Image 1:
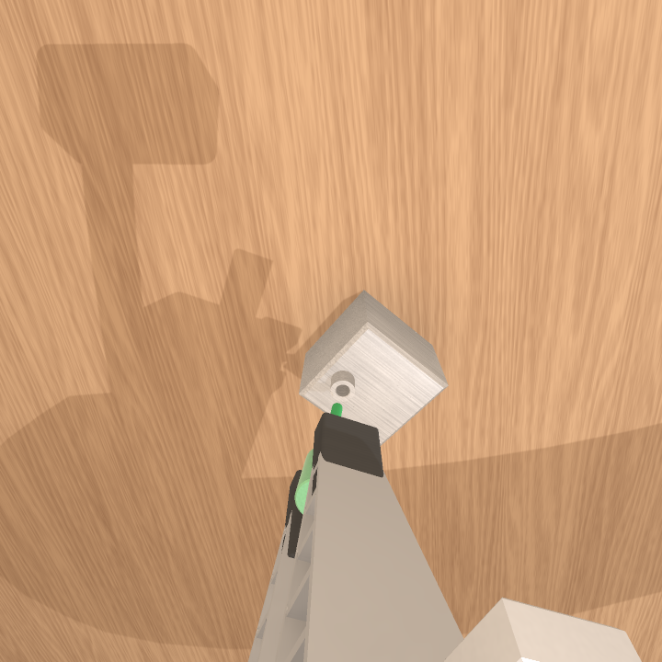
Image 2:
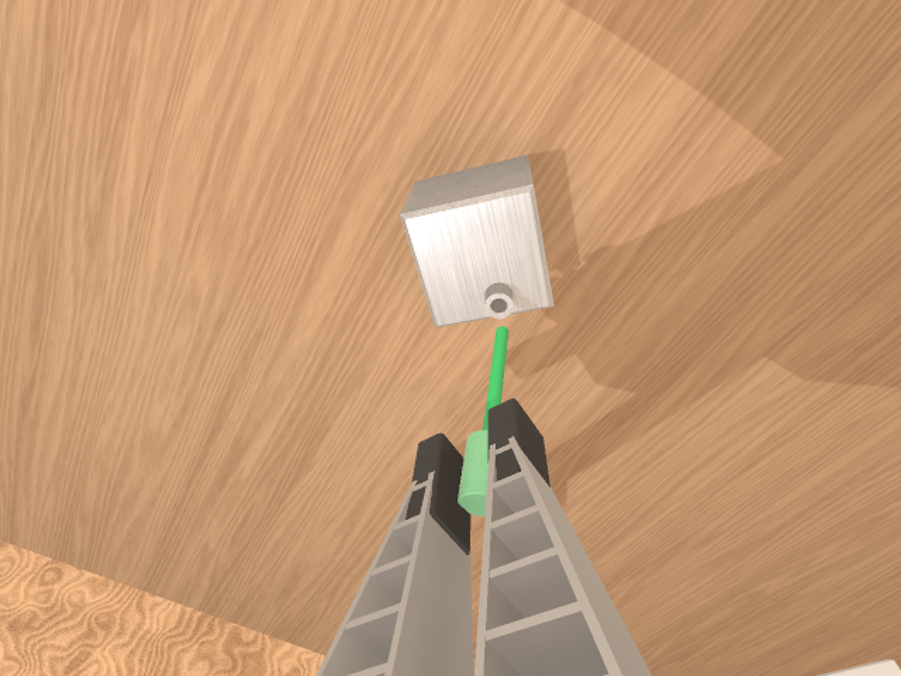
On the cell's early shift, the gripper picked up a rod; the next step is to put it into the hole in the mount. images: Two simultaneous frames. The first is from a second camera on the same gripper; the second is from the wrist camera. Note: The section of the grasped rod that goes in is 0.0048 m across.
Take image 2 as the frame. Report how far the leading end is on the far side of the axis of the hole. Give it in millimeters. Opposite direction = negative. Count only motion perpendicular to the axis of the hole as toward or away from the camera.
2.1

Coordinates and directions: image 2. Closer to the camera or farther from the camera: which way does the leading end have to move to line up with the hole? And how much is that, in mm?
closer, 2.1 mm

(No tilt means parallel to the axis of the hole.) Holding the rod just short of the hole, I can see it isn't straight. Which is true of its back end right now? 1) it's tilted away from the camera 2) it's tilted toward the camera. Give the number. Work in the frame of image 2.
1

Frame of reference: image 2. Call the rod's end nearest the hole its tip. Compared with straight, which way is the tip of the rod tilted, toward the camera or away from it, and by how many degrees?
Toward the camera, 12°

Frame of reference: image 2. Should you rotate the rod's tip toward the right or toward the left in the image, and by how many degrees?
Toward the left, 5°

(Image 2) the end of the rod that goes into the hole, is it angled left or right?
right
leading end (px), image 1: (337, 407)
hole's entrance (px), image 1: (342, 391)
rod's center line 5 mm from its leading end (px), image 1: (336, 412)
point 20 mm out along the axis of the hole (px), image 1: (342, 415)
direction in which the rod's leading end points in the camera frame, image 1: [0.12, -0.22, 0.97]
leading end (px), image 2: (502, 330)
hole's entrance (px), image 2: (498, 306)
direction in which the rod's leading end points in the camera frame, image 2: [0.15, -0.70, 0.70]
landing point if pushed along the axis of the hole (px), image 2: (502, 310)
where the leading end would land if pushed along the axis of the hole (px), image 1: (337, 389)

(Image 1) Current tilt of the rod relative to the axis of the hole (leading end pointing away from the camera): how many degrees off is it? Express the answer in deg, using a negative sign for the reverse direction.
13

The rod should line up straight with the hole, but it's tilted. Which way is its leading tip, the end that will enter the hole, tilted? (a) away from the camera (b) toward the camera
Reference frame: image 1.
a
